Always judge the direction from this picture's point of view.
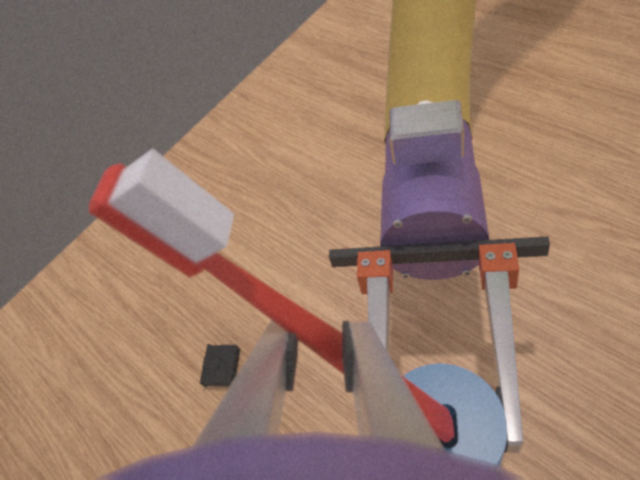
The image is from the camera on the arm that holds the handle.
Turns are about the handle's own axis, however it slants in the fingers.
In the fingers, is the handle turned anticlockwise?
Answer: no
